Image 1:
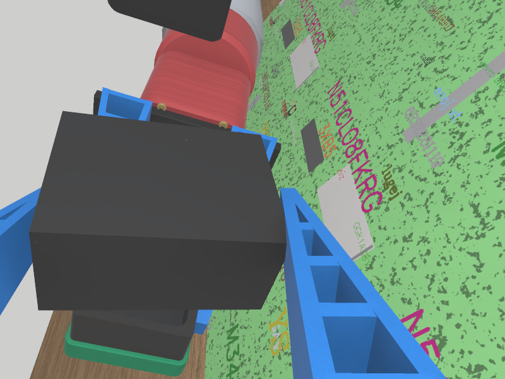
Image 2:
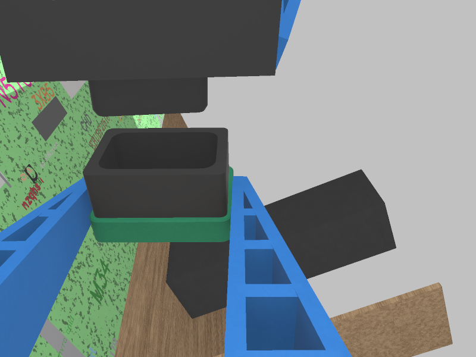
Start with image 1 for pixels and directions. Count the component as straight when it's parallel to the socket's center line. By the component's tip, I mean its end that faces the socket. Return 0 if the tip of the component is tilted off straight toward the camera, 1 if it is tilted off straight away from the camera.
1
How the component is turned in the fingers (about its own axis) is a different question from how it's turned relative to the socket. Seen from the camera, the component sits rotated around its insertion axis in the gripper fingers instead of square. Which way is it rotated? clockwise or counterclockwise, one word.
counterclockwise
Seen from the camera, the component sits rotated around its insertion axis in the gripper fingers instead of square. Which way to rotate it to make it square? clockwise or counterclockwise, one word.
clockwise
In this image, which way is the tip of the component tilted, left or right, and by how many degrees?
Right, 3 degrees
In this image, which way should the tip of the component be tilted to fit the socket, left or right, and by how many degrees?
Left, 3 degrees
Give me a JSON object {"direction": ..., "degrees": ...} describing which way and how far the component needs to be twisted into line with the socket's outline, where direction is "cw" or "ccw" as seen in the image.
{"direction": "cw", "degrees": 12}
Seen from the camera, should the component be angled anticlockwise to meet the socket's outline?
No
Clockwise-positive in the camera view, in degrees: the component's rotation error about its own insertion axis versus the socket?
-12°
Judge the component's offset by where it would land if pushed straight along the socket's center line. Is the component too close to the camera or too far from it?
Too close
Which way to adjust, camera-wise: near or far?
Far.
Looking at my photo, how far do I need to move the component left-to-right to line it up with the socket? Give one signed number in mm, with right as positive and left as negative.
-1.5 mm
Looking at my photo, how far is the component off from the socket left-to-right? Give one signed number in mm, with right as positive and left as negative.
+1.5 mm
